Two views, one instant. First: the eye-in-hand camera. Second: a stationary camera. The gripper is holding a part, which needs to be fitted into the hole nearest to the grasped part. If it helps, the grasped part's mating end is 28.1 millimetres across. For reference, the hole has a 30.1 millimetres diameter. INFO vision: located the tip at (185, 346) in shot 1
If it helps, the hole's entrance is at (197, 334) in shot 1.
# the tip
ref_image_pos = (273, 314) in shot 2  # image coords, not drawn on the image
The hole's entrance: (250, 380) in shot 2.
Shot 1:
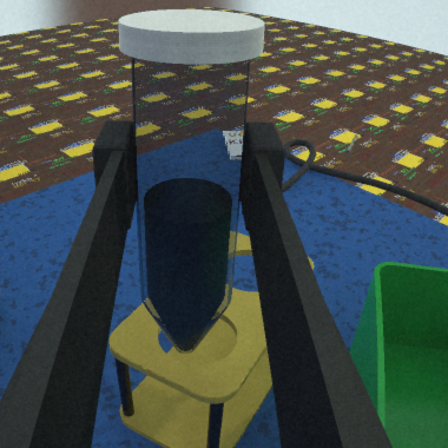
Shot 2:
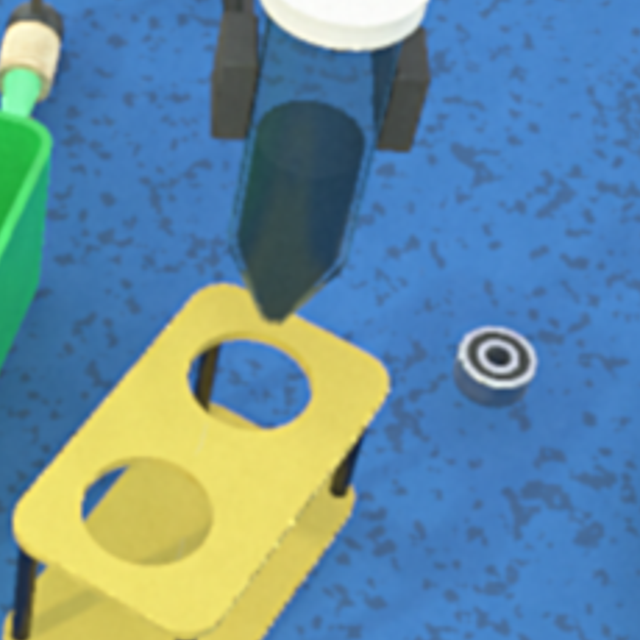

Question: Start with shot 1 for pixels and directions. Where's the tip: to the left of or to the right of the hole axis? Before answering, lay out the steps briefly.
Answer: Tip at (185, 346), hole at (197, 334)
Gap along the axis ≈ 8.5 mm
Pushed straight in, it lands at (185, 361)
Its miss has a component of 11.9 px to the left
Scale that way ≈ 2.76 px/mm
Offset = 11.9 / 2.76 = 4.3 mm
So: Left
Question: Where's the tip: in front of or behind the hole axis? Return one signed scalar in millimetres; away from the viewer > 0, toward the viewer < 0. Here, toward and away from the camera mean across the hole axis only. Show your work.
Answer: Shot 1: tip at (185, 346), hole at (197, 334)
Shot 2: tip at (273, 314), hole at (250, 380)
Let g be the gap along the axis, d the offset away from shot 1's camera, and s the offset to the right in shot 1
s ≈ -4.3 mm
In shot 1 it looks -4.2 mm out along the axis: 0.69 g + 0.73 d + 0.01 s = -4.2
In shot 2 it looks 16.4 mm out along the axis: 0.63 g - 0.76 d - 0.13 s = 16.4
Solving: g = 8.5 mm, d = -13.8 mm
So: -13.8
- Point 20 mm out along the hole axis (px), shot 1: (199, 295)
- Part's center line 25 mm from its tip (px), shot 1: (186, 293)
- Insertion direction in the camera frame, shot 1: [-0.02, 0.90, 0.44]
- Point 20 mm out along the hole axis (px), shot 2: (262, 326)
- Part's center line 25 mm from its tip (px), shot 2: (288, 243)
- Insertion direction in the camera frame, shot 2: [-0.04, 0.64, 0.77]
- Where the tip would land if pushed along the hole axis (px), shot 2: (268, 337)
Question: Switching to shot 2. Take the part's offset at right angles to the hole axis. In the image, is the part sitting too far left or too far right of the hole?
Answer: Right
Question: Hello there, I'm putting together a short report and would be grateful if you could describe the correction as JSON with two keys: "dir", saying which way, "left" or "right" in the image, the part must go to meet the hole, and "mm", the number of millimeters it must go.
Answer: {"dir": "left", "mm": 1.9}
